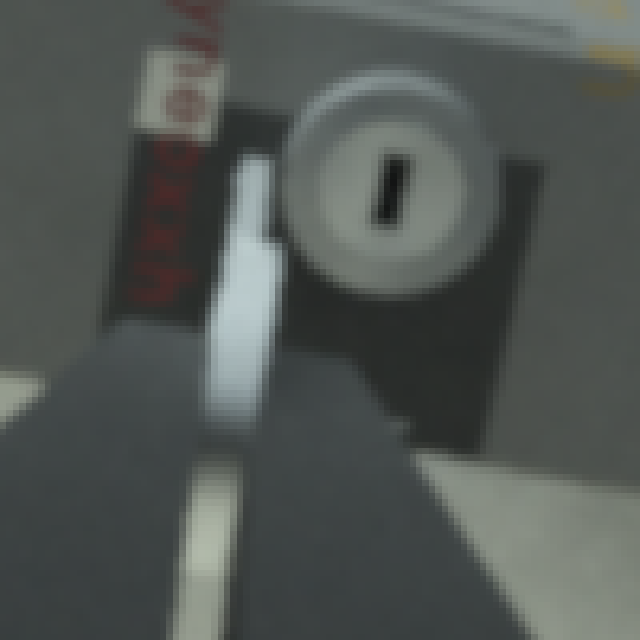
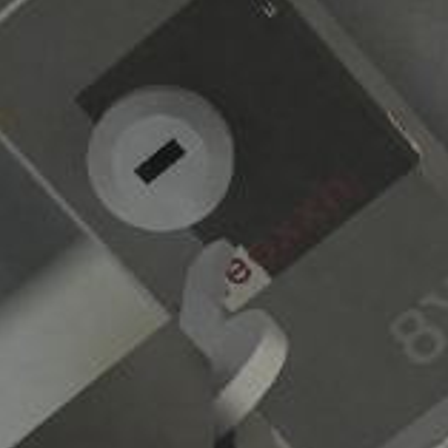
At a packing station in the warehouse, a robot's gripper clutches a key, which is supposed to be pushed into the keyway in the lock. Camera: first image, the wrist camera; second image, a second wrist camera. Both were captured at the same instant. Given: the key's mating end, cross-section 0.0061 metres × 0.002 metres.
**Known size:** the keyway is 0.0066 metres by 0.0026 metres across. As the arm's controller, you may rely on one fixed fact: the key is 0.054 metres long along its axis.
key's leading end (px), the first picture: [252, 183]
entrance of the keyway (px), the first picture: [391, 190]
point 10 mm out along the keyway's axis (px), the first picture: [393, 231]
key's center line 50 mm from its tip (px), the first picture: [220, 446]
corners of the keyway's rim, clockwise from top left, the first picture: [383, 150], [414, 156], [398, 230], [368, 224]
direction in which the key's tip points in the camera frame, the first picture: [0.01, -0.22, 0.98]
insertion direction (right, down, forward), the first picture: [0.01, -0.22, 0.98]
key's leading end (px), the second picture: [213, 252]
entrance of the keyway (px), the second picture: [160, 161]
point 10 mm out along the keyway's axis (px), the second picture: [154, 183]
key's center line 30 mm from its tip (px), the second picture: [202, 342]
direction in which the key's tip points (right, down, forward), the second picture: [0.01, -0.22, 0.98]
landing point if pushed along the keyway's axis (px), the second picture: [215, 233]
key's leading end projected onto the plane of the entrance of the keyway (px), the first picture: [255, 154]

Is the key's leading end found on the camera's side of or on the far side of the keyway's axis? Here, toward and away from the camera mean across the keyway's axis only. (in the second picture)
far side

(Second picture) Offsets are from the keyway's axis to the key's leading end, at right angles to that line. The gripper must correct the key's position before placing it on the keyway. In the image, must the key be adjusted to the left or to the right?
To the left
